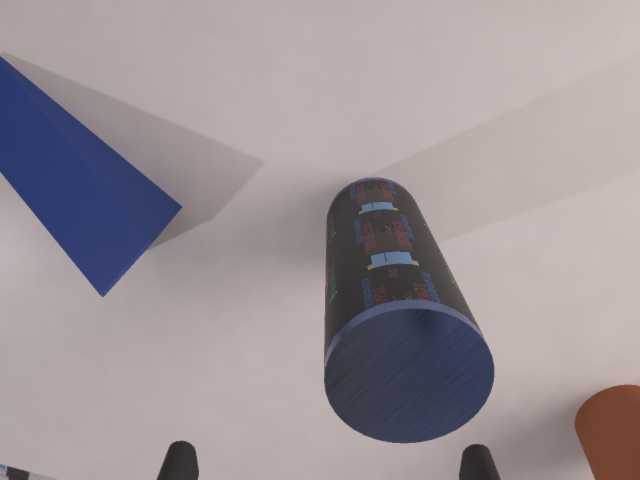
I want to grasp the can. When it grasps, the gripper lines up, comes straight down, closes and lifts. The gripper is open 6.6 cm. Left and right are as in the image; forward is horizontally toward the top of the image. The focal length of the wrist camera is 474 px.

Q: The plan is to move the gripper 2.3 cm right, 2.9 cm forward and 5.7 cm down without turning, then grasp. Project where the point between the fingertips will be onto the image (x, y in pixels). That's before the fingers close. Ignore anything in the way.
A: (398, 260)

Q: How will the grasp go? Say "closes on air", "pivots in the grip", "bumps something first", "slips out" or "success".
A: slips out
